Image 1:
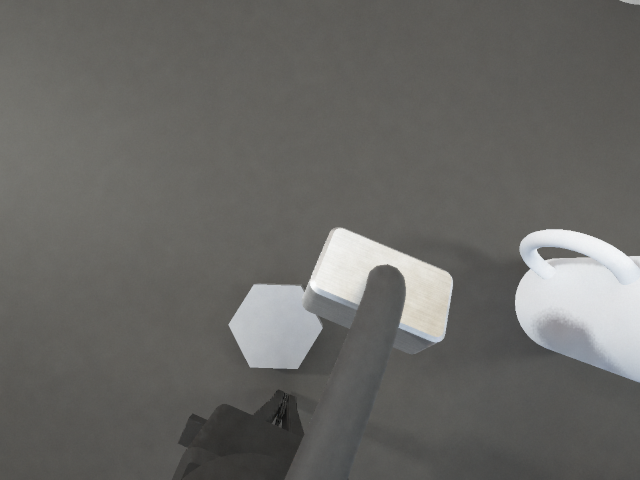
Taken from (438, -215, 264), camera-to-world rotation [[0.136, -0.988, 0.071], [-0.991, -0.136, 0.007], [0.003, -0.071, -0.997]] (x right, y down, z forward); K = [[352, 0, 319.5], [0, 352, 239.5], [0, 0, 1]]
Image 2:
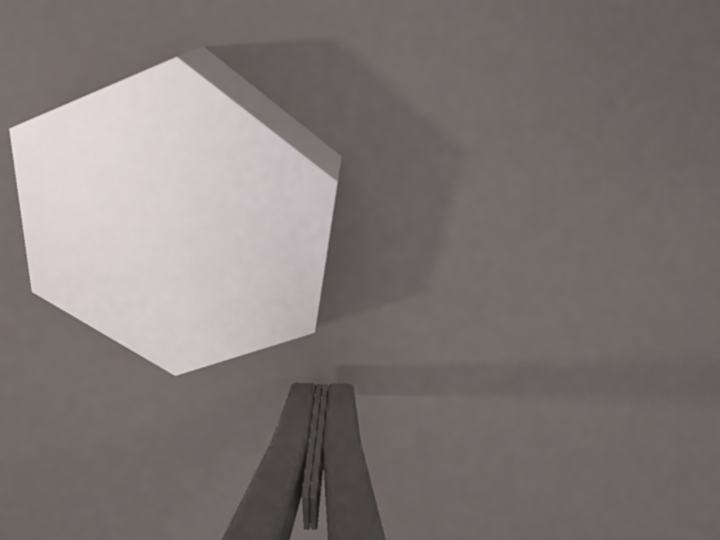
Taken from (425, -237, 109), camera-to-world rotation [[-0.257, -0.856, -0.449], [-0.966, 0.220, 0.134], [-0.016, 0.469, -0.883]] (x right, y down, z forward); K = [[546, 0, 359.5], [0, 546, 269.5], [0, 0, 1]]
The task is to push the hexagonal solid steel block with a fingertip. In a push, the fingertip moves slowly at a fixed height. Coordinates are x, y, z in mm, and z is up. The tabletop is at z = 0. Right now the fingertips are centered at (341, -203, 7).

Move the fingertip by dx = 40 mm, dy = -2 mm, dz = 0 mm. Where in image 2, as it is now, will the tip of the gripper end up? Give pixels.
(275, 254)

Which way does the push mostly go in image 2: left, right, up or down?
up

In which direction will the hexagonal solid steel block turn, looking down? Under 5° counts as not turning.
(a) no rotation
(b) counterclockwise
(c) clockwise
b

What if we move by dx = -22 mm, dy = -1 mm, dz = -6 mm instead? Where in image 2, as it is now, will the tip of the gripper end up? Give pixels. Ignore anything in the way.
(349, 442)
